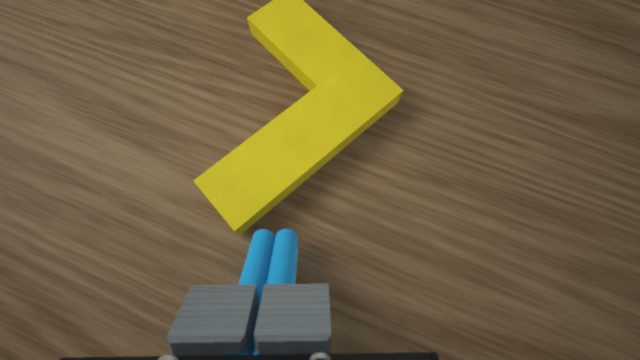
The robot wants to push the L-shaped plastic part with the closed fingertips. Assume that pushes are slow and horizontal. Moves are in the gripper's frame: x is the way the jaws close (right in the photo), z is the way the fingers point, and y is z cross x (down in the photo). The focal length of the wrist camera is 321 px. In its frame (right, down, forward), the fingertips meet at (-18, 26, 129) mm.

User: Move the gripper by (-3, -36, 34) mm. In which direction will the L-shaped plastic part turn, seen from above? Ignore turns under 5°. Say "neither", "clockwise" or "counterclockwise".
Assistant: clockwise

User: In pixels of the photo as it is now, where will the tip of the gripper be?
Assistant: (271, 132)
